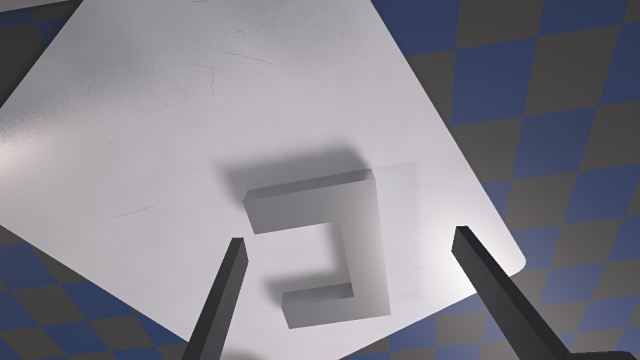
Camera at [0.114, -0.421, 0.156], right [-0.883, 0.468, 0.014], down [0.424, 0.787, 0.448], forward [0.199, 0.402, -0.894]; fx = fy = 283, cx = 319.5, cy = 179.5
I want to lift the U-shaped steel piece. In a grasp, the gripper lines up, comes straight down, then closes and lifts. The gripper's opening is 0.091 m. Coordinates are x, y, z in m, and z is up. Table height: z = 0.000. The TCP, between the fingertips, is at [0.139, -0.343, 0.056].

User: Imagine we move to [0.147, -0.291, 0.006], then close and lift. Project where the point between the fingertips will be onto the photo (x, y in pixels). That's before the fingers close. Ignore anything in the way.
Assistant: [363, 252]

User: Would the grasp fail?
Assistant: No

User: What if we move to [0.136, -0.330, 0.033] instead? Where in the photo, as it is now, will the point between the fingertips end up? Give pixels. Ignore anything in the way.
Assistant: [361, 229]
